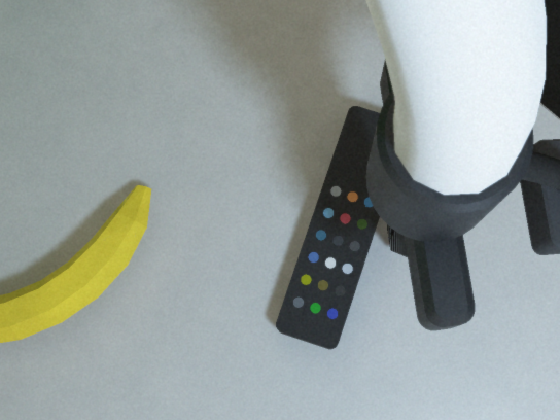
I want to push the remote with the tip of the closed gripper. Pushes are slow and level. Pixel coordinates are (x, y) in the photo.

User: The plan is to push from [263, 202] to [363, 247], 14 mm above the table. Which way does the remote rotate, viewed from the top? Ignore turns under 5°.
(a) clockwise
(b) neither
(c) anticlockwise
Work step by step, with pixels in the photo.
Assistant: In the photo, it goes mostly right.
The center of mass is at [343, 226].
The push's line passes below the center of mass.
Pushing right, below the center of mass, turns it counterclockwise.
Answer: c
